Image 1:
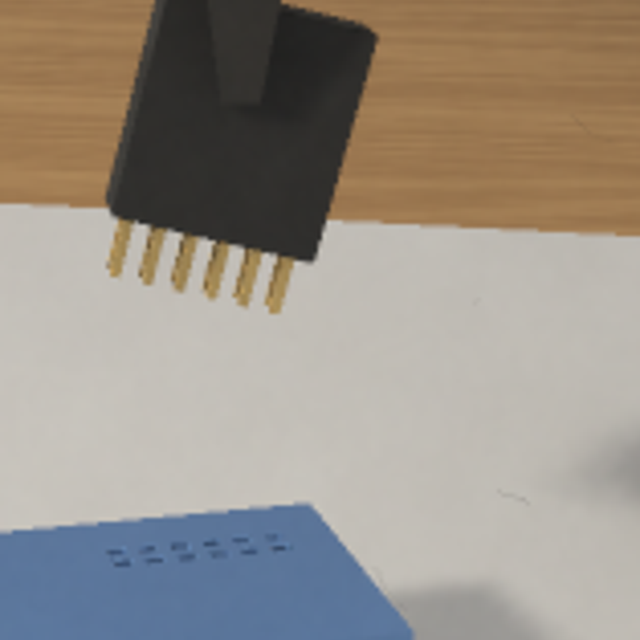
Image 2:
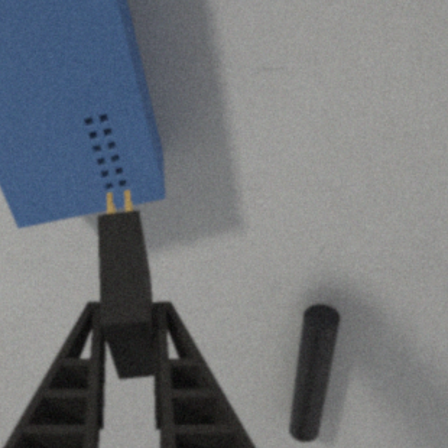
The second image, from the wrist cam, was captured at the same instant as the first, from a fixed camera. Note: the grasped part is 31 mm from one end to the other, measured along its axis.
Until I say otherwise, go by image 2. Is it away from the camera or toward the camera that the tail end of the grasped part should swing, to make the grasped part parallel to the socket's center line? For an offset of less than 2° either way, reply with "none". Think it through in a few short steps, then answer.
Tip at (124, 221)
30 mm back along its center line: (131, 349)
If it were straight, that would be at (121, 322)
The difference has a component of 31.3 px away from the camera
At about 3.94 px/mm, that's 31.3 / 3.94 = 7.9 mm
Its tail end leans asin(7.9 / 30) = 15° that way, so its tip points toward the camera
So: toward
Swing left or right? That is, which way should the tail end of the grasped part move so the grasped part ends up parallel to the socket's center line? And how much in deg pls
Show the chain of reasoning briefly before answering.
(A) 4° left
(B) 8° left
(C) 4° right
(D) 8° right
Tip at (124, 221)
30 mm back along its center line: (131, 349)
If it were straight, that would be at (121, 322)
The difference has a component of 12.4 px right
At about 5.57 px/mm, that's 12.4 / 5.57 = 2.2 mm
Its tail end leans asin(2.2 / 30) = 4° that way, so its tip points left
So: A
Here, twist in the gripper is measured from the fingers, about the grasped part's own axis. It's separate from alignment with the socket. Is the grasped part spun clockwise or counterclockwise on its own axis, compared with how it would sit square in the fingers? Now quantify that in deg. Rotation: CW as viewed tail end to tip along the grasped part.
7° counterclockwise
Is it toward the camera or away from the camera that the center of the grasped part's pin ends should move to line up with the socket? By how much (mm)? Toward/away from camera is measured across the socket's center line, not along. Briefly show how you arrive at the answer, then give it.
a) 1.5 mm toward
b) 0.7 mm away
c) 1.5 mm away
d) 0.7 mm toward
Image 2: tip at (124, 221), socket at (106, 154)
Image 1: tip at (192, 290), socket at (199, 549)
Let g be the gap along the axis, d the offset away from image 2's camera, and s the offset to the right in image 2
s ≈ 4.6 mm
In image 2 it looks 13.1 mm out along the axis: 0.5 g + 0.87 d - 0.02 s = 13.1
In image 1 it looks 27.4 mm out along the axis: 0.93 g - 0.03 d + 0.36 s = 27.4
Solving: g = 27.7 mm, d = -0.7 mm
So: b
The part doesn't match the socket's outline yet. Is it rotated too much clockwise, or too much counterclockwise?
It's rotated too much clockwise.
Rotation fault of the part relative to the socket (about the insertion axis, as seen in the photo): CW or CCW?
CW
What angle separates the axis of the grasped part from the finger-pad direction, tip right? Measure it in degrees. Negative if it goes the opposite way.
-3
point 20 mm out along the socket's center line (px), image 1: (197, 372)
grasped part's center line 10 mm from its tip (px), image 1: (217, 199)
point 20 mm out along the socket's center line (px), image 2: (103, 202)
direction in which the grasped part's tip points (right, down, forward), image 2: [-0.05, -0.87, 0.49]
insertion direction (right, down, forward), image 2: [0.01, -0.71, 0.71]
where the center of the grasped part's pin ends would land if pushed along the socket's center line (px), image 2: (126, 152)
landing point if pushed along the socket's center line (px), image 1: (196, 534)
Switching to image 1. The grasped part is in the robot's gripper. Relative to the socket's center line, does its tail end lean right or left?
right
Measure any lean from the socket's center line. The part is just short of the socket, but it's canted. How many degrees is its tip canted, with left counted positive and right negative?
+16°
